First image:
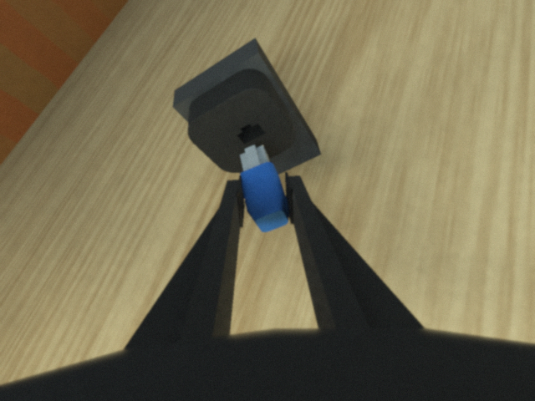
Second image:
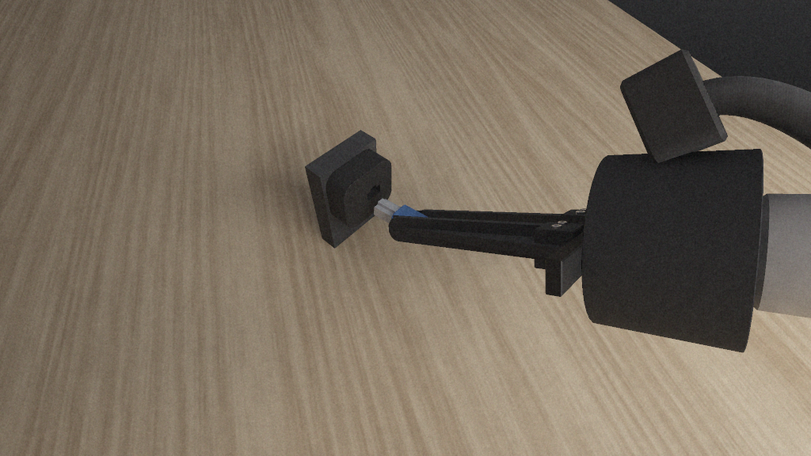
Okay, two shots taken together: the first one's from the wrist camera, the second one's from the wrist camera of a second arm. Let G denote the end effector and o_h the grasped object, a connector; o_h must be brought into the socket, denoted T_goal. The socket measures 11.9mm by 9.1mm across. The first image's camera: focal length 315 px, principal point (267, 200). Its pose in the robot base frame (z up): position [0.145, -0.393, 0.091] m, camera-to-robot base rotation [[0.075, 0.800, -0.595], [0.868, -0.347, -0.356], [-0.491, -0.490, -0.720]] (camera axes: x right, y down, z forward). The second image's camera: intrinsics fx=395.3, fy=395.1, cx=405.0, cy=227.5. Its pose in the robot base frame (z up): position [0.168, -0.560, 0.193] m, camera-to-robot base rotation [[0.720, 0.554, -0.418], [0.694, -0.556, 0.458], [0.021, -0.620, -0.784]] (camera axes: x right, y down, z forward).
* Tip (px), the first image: (253, 154)
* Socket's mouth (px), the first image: (251, 134)
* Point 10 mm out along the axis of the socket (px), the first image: (253, 148)
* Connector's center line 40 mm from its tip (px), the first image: (271, 220)
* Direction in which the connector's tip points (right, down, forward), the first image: [-0.20, -0.74, 0.64]
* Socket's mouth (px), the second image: (373, 192)
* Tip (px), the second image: (379, 206)
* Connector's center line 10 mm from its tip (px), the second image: (391, 213)
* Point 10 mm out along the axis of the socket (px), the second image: (384, 200)
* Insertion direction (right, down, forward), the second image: [-0.75, -0.52, 0.39]
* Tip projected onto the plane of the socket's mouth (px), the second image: (371, 200)
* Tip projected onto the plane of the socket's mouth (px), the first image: (252, 144)
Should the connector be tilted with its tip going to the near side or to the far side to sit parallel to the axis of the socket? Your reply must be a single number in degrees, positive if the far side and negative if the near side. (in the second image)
3
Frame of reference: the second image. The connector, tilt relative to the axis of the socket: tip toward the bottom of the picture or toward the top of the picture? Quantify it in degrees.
Down, 5°
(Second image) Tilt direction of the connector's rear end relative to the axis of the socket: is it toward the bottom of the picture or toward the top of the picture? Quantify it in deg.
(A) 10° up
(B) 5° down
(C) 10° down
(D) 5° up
D
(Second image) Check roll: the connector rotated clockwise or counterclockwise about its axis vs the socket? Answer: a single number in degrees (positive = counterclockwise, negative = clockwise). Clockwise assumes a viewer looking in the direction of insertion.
-10
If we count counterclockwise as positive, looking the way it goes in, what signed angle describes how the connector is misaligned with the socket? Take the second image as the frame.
-10°
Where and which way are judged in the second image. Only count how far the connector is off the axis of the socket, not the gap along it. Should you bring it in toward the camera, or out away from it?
In toward the camera
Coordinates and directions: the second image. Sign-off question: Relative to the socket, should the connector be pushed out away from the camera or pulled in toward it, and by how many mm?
In toward the camera, 3.2 mm
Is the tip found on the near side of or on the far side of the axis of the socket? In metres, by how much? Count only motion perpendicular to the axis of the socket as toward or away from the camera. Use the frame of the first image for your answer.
Far side, 0.0063 m
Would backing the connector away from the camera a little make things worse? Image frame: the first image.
Yes
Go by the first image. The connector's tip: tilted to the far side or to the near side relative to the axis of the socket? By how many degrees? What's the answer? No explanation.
Far side, 2°
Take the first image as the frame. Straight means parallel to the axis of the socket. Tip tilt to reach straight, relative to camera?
2° toward the camera.
